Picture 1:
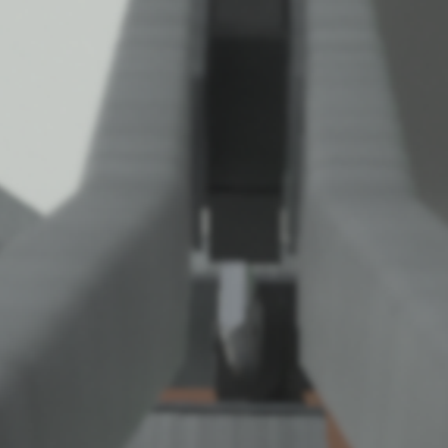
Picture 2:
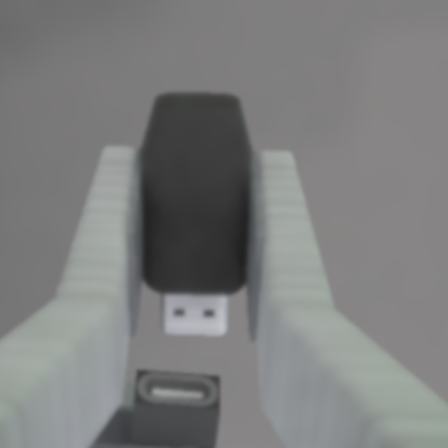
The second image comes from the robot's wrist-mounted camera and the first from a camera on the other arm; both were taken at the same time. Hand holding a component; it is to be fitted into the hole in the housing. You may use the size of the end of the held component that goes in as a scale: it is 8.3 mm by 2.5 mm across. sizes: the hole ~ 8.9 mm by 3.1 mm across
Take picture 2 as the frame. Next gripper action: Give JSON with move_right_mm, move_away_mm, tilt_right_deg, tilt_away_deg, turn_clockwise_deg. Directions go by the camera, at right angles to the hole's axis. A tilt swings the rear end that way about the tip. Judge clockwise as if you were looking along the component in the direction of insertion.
{"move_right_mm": -1.3, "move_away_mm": 0.8, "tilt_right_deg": 4, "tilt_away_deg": -11, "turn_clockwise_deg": 0}
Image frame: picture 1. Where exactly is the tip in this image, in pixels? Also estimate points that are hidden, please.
(233, 289)
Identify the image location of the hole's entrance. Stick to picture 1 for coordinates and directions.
(245, 204)
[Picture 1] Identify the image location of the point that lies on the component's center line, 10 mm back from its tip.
(254, 365)
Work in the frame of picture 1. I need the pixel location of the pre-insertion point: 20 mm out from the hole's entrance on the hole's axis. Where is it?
(242, 357)
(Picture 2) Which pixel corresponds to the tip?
(193, 329)
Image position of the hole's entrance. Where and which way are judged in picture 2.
(177, 389)
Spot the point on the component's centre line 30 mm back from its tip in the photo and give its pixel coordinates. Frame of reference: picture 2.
(197, 106)
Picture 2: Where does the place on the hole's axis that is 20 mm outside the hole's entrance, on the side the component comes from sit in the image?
(187, 278)
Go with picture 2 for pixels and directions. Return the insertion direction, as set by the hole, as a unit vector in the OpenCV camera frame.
[-0.04, 0.85, 0.52]
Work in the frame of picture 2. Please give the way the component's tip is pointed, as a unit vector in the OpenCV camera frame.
[0.01, 0.94, 0.35]
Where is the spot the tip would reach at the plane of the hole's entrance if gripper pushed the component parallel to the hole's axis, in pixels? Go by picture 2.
(187, 395)
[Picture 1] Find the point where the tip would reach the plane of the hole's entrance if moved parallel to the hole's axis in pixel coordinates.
(235, 191)
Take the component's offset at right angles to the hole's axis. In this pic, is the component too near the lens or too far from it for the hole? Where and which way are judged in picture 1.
Too far
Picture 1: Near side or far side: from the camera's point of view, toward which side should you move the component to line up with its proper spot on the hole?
Near side
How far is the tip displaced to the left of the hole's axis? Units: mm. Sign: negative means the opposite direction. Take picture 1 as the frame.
+0.9
